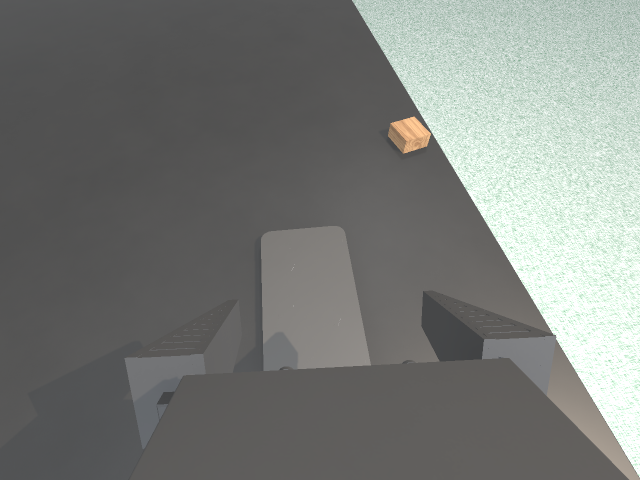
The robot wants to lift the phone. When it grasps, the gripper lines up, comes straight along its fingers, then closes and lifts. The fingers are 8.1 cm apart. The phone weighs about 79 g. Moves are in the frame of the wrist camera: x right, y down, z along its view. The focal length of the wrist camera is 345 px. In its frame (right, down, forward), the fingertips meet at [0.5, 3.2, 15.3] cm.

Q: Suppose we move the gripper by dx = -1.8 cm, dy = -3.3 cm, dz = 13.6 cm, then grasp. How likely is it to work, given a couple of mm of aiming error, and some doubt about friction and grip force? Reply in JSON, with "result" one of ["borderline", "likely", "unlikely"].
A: {"result": "borderline"}

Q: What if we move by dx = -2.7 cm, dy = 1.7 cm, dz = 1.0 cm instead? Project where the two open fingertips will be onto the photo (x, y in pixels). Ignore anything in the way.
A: [187, 348] and [359, 339]

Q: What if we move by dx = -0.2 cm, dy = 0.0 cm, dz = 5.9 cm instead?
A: [260, 295] and [391, 289]
